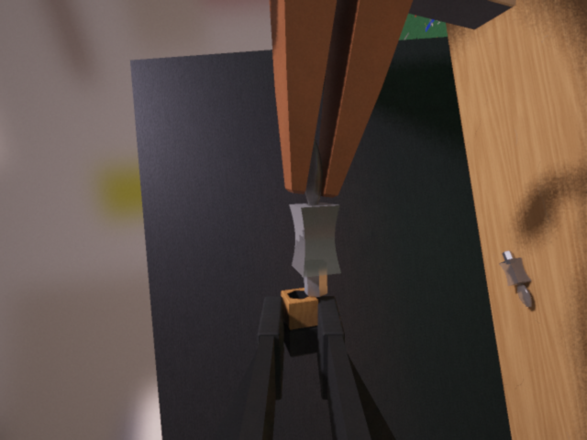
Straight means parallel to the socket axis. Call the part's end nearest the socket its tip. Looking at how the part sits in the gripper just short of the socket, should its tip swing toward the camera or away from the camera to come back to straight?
Its tip should swing 2.8° away from the camera.
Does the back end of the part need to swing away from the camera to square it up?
No
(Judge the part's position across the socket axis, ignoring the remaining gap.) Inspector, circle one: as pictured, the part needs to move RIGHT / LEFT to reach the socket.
Left
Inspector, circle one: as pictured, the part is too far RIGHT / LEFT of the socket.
Right
